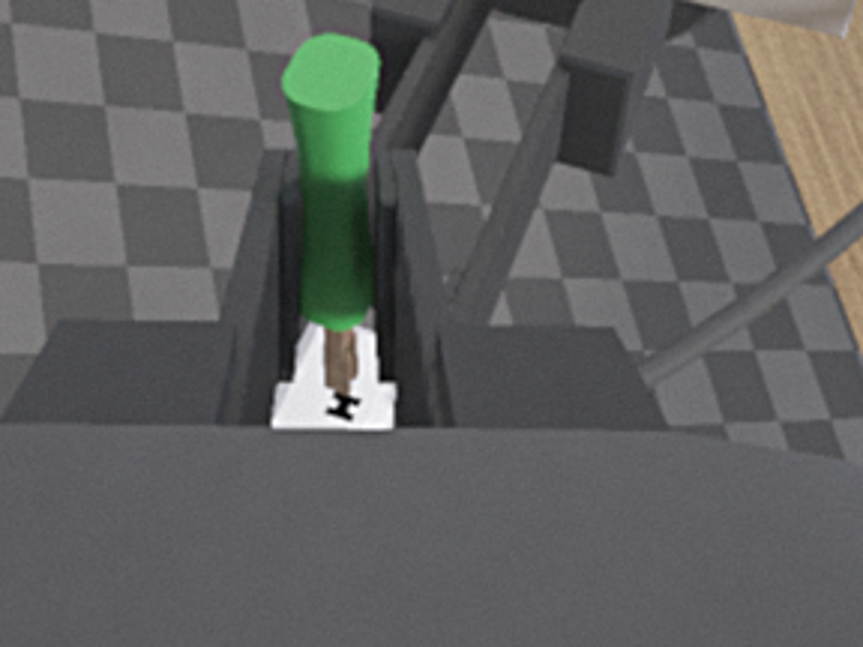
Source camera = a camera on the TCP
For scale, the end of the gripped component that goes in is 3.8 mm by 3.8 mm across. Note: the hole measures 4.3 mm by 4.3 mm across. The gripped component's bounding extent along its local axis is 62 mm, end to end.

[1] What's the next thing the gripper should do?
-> It's lined up and straight, so slide it straight in.
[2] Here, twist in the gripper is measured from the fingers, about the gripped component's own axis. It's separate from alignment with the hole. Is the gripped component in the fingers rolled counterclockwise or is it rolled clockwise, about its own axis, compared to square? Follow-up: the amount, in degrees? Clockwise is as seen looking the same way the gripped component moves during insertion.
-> Can't tell exactly from this view: probably between 47 deg clockwise and 16 deg clockwise. A closer look or another angle would help.
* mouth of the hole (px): x=343, y=406
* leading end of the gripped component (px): x=341, y=381
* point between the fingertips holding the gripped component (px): x=338, y=228
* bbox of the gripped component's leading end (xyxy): [325, 367, 358, 396]
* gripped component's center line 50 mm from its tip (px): x=333, y=142
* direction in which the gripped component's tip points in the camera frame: [0.01, 0.68, 0.73]
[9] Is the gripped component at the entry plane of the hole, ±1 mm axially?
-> no
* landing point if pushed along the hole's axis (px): x=342, y=405
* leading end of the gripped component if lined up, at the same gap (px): x=342, y=382
